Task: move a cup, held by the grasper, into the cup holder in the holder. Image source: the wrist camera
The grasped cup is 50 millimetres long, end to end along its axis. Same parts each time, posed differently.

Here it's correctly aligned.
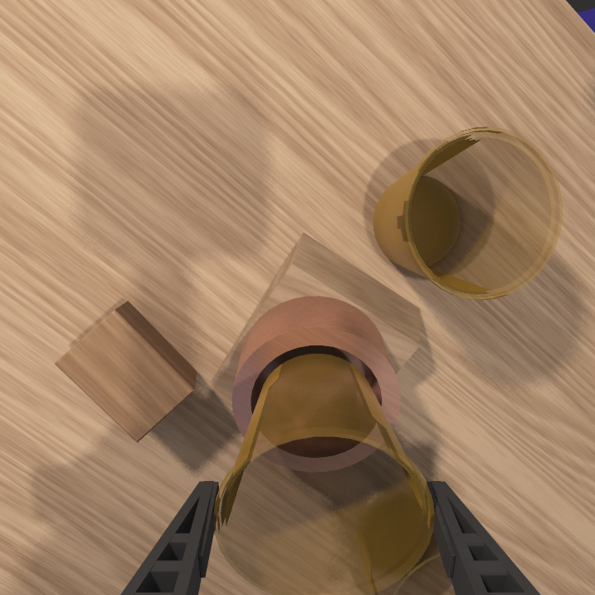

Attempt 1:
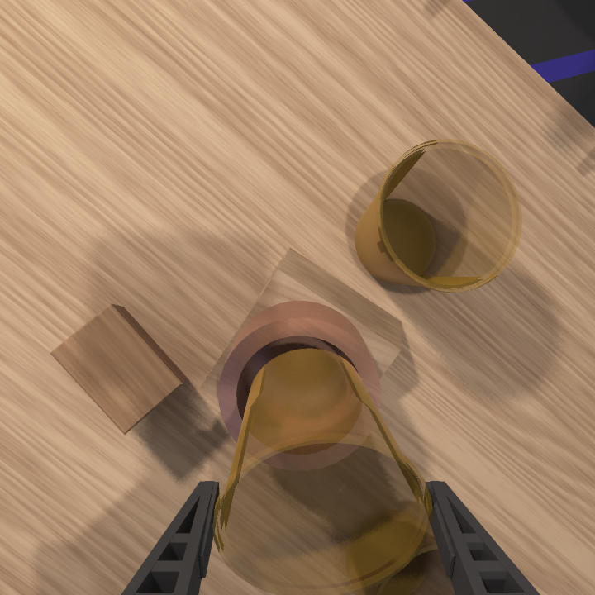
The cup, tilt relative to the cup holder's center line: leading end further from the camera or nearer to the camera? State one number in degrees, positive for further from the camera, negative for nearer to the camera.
-13.1

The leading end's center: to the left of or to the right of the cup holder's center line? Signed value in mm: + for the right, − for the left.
2.3

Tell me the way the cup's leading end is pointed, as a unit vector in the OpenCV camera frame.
[-0.06, -0.41, 0.91]

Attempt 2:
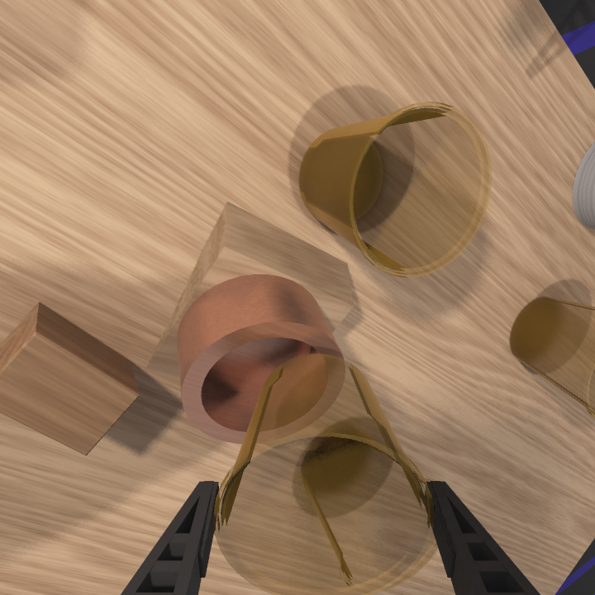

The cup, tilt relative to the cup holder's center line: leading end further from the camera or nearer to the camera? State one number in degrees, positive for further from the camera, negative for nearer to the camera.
17.5

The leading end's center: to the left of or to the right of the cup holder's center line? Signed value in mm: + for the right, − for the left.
13.8

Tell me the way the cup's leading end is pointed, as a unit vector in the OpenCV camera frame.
[0.00, -0.36, 0.93]

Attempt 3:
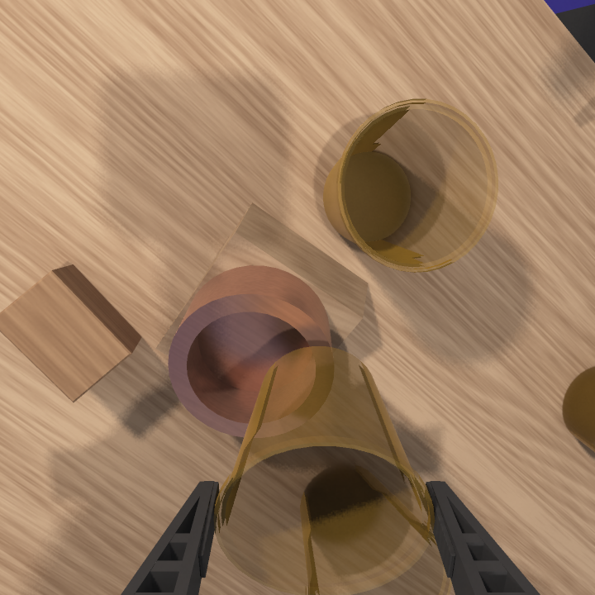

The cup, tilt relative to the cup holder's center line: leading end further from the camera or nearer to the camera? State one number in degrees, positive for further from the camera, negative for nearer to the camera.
-3.3

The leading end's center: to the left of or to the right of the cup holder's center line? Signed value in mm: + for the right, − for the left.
22.4

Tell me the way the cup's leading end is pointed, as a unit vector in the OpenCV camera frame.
[0.01, -0.44, 0.90]

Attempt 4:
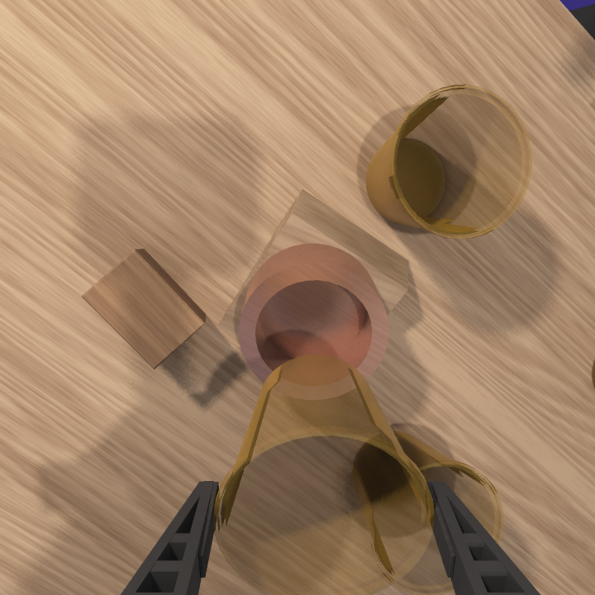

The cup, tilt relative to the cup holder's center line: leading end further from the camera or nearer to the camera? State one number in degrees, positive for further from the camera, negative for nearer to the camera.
0.5

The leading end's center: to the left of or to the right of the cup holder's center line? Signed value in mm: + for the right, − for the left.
-0.9

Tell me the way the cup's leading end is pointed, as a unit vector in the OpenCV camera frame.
[0.00, -0.35, 0.94]

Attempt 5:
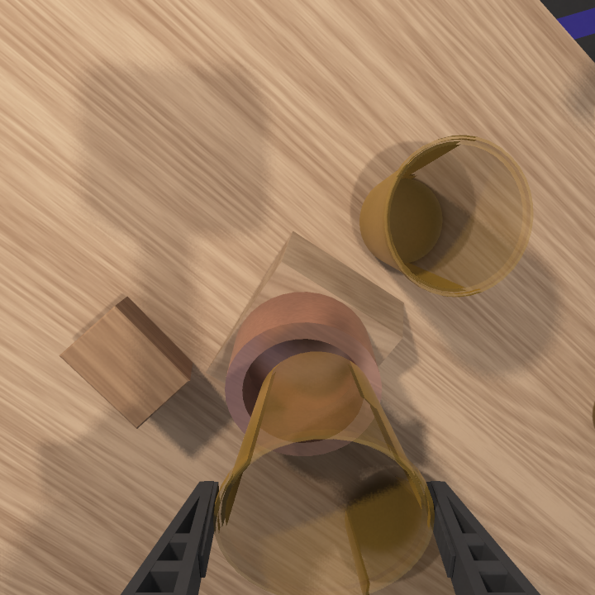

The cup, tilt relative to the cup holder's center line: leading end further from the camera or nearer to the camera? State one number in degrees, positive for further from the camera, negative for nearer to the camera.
0.1

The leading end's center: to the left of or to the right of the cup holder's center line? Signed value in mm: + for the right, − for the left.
4.1

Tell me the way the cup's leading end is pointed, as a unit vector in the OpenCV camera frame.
[0.00, -0.38, 0.92]

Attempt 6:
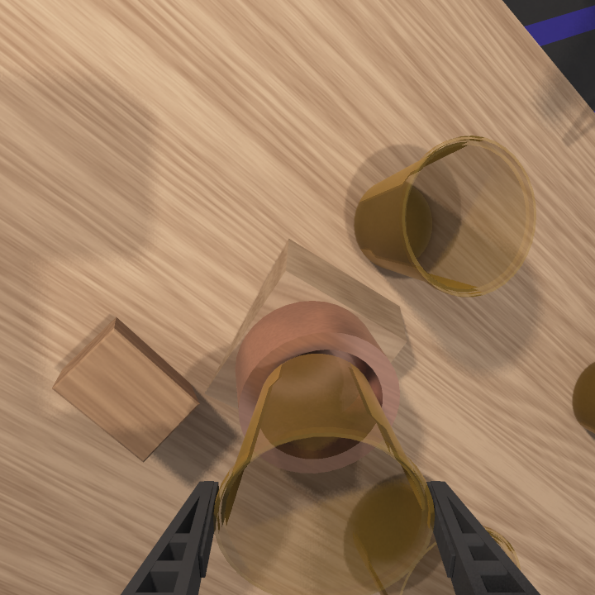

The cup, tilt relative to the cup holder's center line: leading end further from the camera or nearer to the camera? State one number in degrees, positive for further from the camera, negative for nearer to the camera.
3.0

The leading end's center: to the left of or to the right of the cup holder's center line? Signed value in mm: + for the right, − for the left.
-1.3

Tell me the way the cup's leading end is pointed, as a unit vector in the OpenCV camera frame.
[0.00, -0.36, 0.93]

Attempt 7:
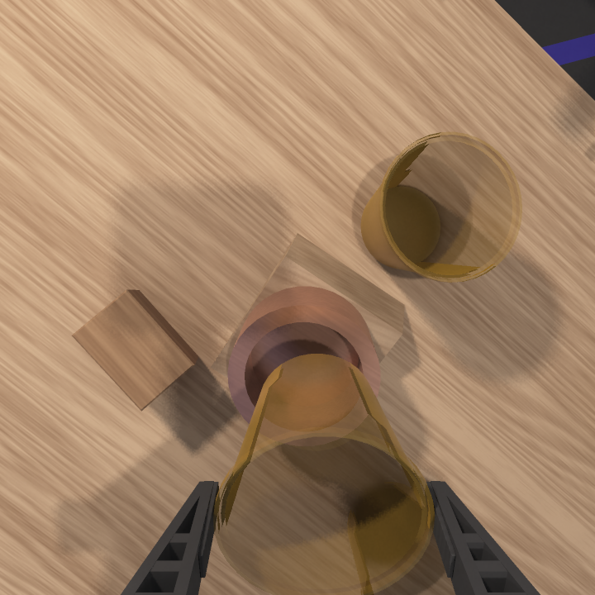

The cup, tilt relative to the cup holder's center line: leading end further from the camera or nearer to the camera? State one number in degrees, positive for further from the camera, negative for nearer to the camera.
-5.6

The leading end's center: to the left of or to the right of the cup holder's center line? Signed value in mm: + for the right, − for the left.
4.4

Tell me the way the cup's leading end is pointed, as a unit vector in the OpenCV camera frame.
[0.00, -0.36, 0.93]
